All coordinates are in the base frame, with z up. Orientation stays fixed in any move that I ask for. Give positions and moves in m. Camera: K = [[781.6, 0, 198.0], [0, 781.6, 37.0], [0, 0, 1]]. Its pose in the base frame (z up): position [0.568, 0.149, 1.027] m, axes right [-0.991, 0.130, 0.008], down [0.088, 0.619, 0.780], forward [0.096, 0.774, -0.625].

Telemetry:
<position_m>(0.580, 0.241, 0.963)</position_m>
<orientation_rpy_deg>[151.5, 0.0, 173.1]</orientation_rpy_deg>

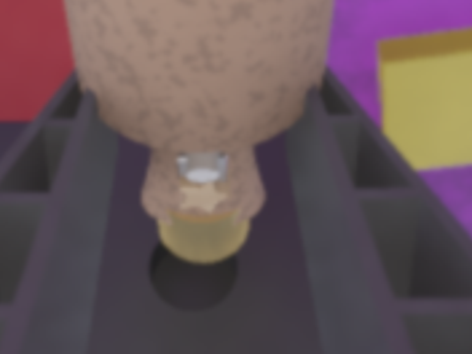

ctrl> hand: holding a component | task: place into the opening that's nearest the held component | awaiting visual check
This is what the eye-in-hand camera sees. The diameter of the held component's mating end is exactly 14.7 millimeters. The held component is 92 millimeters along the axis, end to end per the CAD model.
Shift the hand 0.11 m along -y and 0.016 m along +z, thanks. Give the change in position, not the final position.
(0.000, -0.110, 0.016)
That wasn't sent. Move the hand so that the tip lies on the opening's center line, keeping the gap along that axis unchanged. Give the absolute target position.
(0.582, 0.241, 0.967)
